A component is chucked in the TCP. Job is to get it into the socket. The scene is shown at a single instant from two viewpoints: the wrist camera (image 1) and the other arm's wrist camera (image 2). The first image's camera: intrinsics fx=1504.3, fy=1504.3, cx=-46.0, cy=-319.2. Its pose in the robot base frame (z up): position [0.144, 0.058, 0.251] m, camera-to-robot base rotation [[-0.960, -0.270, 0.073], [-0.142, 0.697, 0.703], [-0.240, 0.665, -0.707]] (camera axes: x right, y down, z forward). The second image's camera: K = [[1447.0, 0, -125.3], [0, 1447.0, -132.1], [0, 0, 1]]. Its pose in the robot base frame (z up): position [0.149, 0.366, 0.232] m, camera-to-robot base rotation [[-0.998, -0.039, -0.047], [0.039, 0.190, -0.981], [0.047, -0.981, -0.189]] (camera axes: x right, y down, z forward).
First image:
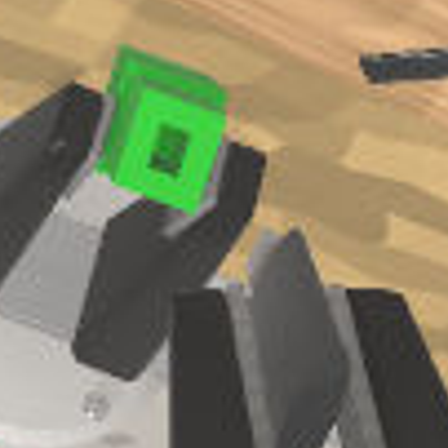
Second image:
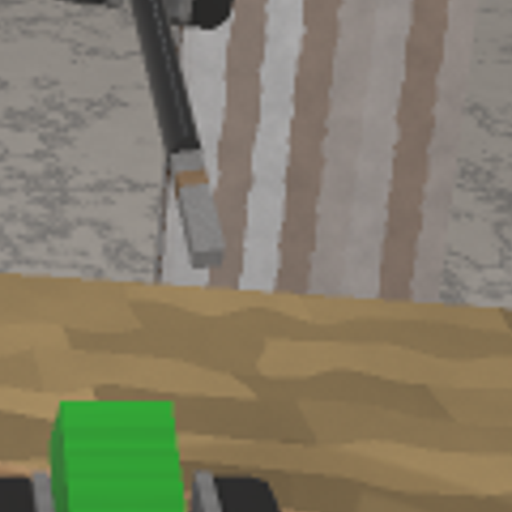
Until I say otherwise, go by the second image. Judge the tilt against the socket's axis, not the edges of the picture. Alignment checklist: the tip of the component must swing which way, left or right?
left
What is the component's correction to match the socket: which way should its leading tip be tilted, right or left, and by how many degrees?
Left, 4.5 degrees
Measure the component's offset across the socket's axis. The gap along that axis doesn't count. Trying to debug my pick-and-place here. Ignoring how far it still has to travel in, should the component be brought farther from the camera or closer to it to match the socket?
Farther
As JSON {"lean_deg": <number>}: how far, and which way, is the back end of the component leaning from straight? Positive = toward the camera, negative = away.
{"lean_deg": 3.0}
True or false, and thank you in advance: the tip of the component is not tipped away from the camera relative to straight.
False
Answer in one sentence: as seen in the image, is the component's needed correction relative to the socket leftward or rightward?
Its needed correction is leftward.
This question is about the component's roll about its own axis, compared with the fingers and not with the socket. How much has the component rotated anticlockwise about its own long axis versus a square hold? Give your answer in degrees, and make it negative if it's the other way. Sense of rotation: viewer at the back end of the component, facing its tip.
-27.7
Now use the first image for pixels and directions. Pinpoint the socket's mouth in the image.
(170, 150)
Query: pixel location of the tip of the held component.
(267, 252)
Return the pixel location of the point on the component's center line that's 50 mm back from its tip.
(309, 408)
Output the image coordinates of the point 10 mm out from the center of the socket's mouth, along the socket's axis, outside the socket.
(178, 166)
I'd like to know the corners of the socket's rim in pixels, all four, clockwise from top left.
(162, 123), (192, 134), (177, 177), (147, 166)
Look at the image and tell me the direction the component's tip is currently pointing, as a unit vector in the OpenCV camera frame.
[0.14, 0.11, 0.98]
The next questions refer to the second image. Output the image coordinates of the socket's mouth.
(108, 423)
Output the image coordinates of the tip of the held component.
(208, 259)
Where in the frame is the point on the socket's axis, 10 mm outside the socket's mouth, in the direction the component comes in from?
(98, 329)
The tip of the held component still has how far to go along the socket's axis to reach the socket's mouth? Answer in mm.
15.8 mm
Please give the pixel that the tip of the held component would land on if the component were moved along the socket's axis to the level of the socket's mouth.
(232, 406)
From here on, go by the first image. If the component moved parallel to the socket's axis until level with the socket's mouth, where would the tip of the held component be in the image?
(247, 220)
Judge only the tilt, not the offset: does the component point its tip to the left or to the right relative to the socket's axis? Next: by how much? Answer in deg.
right, 5.4°
